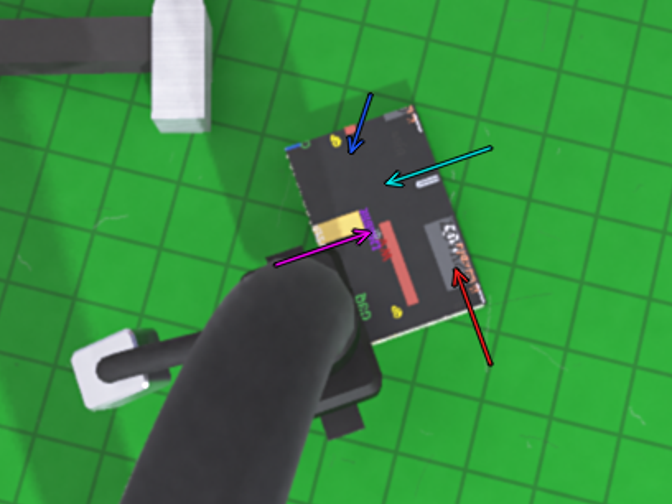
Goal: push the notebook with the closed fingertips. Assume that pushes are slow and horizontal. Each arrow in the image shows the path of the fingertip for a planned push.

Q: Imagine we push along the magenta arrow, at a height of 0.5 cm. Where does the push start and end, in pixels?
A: From (275, 264) to (368, 232)

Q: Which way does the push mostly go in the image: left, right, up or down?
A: right

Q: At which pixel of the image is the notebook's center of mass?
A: (385, 226)

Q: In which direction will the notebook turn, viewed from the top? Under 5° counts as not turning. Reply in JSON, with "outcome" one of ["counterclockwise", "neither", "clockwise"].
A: {"outcome": "neither"}
